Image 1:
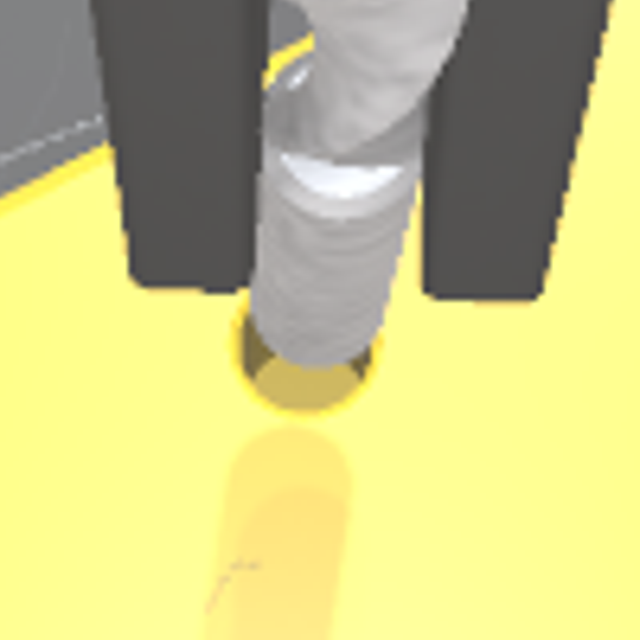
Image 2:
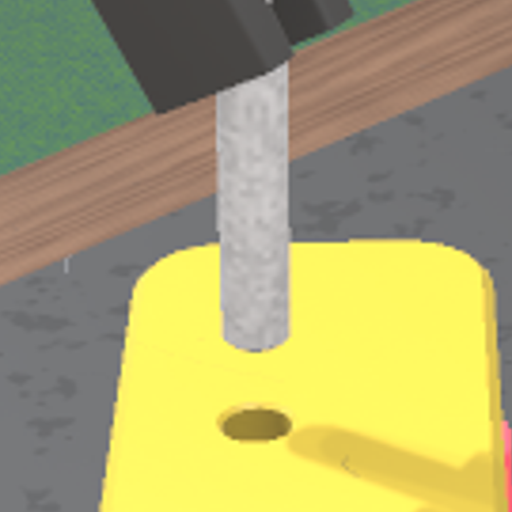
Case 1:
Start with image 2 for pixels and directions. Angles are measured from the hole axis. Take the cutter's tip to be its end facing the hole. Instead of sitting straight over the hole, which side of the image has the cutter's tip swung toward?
Left
